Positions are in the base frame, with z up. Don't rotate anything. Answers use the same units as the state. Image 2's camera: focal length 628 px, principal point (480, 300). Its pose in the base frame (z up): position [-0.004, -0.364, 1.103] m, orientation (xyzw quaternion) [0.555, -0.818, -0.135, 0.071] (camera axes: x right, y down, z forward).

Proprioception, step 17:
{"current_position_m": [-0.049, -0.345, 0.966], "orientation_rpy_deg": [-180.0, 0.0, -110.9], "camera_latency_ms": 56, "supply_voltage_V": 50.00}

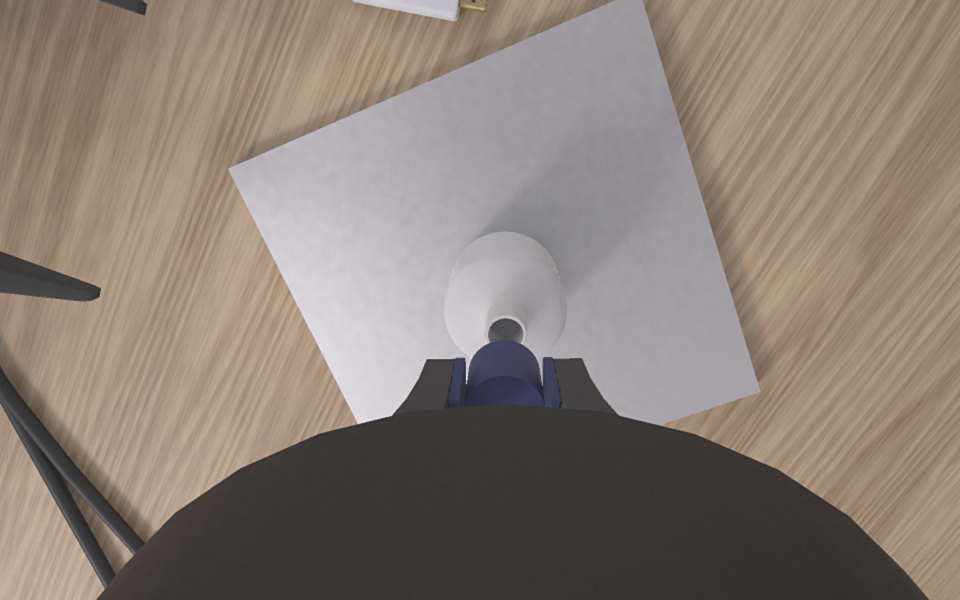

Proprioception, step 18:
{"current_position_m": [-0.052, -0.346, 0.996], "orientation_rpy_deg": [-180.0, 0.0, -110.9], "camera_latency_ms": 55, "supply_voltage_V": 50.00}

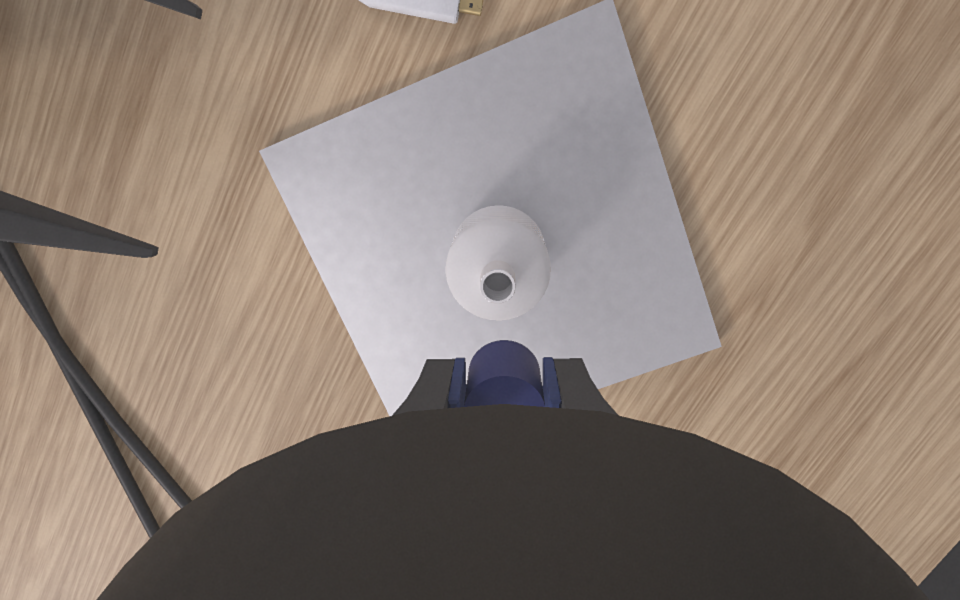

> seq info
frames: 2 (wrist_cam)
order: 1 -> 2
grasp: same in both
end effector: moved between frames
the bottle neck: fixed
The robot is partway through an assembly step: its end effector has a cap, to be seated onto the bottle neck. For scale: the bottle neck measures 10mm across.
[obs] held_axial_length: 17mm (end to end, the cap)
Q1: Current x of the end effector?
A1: -0.052 m
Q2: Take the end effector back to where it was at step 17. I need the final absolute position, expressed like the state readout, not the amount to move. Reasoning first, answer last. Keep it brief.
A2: Now at [-0.052, -0.346, 0.996]
Move by [0.003, 0.001, -0.030]
x: -0.052 + 0.003 = -0.049
y: -0.346 + 0.001 = -0.345
z: 0.996 - 0.030 = 0.966
Final answer: [-0.049, -0.345, 0.966]
